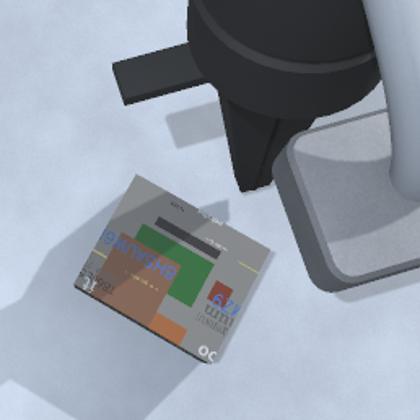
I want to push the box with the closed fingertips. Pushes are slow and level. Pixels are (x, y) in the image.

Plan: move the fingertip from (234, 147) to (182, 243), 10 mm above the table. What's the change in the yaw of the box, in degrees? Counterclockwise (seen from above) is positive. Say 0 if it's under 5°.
0
